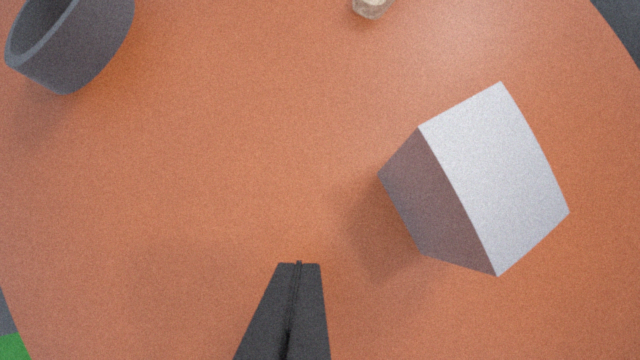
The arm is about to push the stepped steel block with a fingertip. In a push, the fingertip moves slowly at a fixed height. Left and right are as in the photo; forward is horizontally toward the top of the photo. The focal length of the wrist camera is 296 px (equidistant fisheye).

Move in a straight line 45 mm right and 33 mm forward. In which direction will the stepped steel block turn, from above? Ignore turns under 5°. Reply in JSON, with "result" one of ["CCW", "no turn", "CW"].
{"result": "CW"}

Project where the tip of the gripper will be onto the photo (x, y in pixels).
(424, 183)

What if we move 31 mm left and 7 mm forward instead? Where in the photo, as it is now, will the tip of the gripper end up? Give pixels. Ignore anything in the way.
(215, 254)

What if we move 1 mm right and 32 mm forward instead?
(302, 187)
